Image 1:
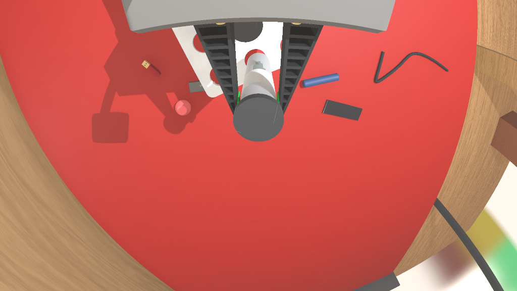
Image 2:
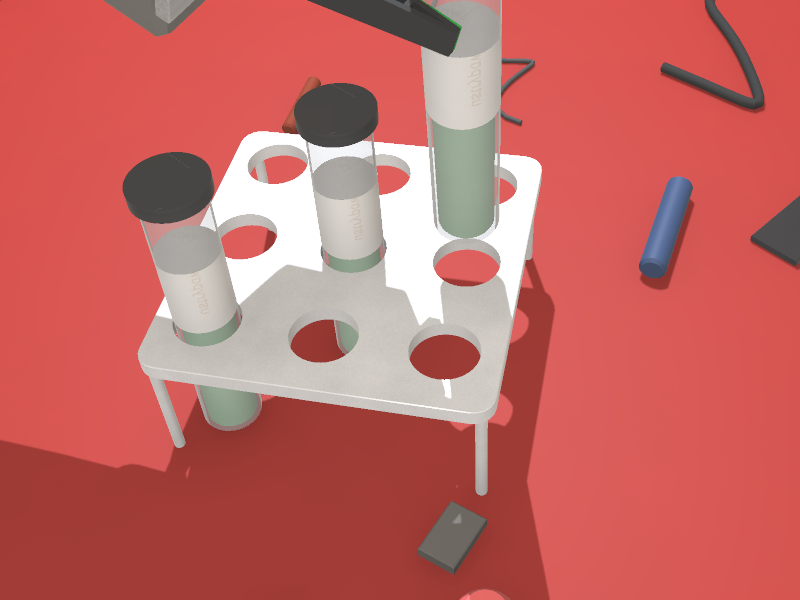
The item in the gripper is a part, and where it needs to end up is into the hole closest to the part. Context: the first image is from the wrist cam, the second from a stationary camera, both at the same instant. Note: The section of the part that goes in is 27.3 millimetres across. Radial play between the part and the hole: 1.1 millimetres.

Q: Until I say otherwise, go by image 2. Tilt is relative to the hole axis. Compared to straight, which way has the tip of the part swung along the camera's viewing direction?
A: Away from the camera

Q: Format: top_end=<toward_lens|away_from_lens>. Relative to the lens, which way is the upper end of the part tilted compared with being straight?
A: top_end=toward_lens

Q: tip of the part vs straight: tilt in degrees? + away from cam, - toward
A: +9°
